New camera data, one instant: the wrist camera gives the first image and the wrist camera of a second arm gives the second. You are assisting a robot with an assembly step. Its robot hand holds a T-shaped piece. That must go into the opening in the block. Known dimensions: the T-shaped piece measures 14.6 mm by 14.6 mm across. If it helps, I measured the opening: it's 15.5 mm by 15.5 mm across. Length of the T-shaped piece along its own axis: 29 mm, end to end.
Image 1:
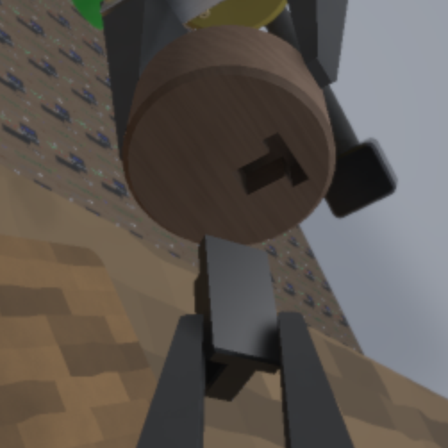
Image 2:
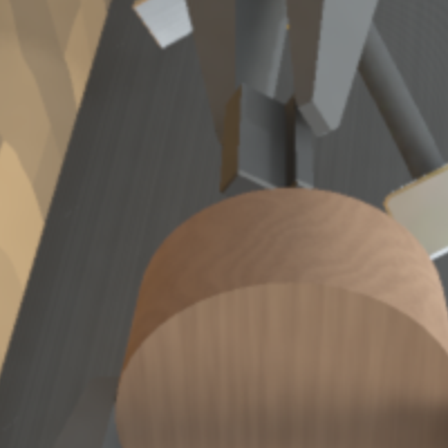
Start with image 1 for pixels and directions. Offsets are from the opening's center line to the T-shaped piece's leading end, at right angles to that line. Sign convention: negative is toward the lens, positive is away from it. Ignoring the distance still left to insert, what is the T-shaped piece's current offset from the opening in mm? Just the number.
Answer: 6.6
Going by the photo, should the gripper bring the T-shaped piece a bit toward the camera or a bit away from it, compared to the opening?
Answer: A bit toward the camera, 6.6 mm.
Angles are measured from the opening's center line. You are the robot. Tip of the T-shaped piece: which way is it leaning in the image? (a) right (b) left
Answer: b
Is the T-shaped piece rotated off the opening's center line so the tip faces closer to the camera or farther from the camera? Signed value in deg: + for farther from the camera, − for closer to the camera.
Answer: -9
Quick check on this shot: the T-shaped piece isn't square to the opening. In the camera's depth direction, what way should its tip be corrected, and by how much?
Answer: Away from the camera, 9°
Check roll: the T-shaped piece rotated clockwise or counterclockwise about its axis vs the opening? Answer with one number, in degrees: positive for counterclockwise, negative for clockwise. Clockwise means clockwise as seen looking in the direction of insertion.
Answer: 33
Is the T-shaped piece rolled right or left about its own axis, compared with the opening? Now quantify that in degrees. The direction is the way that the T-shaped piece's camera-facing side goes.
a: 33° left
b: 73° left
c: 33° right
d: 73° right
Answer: a
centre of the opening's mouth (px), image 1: (266, 170)
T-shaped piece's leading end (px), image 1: (221, 263)
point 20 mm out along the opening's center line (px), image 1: (270, 219)
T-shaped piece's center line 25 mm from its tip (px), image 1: (230, 360)
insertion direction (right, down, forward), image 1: [-0.01, -0.50, 0.87]
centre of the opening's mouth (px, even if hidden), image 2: (332, 284)
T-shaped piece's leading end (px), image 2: (261, 198)
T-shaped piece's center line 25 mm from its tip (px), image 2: (262, 118)
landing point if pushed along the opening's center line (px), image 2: (256, 282)
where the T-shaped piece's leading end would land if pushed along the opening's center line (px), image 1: (222, 194)
